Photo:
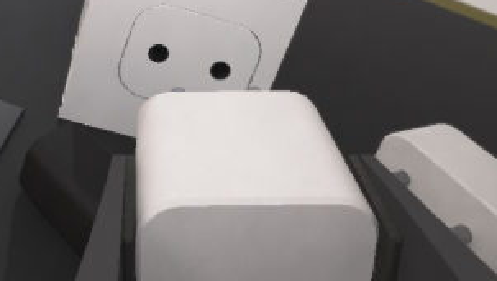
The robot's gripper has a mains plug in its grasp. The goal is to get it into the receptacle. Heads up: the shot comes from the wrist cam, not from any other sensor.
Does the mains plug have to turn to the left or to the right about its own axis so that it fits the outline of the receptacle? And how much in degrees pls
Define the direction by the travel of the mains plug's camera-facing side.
right, 17°
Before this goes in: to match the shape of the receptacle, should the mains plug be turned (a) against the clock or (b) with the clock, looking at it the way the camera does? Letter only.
b
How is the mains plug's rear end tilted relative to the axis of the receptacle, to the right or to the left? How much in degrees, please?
right, 1°
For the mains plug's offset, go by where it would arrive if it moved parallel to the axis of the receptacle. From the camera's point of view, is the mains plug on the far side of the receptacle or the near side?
The near side
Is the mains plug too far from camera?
No
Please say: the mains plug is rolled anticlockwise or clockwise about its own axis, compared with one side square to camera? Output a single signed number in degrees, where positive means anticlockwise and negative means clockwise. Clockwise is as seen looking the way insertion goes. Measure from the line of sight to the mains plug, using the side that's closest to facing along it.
-14
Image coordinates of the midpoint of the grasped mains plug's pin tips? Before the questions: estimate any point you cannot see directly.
[215, 93]
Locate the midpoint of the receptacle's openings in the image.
[189, 62]
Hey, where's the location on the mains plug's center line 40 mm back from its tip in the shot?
[250, 233]
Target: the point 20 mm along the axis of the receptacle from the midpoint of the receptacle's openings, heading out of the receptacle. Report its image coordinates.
[197, 107]
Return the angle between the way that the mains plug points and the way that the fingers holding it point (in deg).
2°
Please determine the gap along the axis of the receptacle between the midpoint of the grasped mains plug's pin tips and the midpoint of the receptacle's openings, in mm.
19.0 mm
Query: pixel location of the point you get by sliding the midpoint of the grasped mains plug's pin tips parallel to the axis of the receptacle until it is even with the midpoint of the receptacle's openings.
[205, 51]
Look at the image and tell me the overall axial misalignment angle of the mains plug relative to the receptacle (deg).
1°
